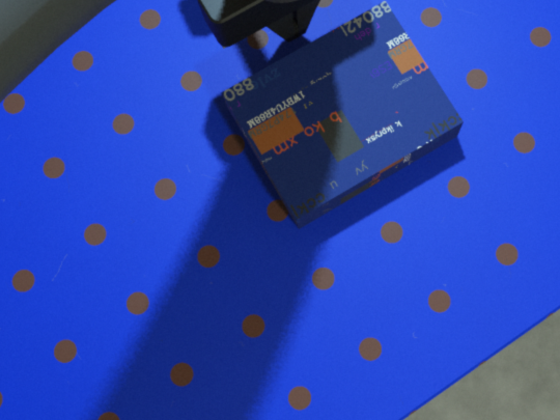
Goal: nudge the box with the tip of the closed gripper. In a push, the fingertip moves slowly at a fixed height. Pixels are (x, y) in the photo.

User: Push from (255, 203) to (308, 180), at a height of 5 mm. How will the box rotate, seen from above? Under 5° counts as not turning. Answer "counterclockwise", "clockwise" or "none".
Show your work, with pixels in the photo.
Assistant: In the photo, it goes mostly right.
The center of mass is at (342, 114). Projected to the push's height, it's at (342, 120).
The push's line passes below the center of mass.
Pushing right, below the center of mass, turns it counterclockwise.
Answer: counterclockwise
